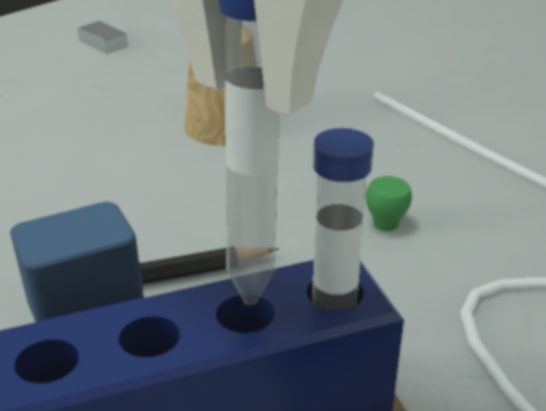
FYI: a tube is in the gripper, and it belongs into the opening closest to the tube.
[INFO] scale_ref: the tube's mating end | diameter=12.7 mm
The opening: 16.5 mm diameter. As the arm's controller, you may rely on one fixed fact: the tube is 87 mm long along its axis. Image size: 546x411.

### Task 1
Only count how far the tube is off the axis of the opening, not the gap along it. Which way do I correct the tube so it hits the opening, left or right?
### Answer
left
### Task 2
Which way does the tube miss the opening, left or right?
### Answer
right
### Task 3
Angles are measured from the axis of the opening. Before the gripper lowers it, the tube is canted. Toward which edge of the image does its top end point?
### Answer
Right
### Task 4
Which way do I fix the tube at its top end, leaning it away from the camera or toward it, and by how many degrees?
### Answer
Toward the camera, 2.1°
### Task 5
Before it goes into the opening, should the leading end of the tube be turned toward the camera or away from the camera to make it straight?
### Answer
away
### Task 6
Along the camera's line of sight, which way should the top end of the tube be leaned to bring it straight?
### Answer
Toward the camera
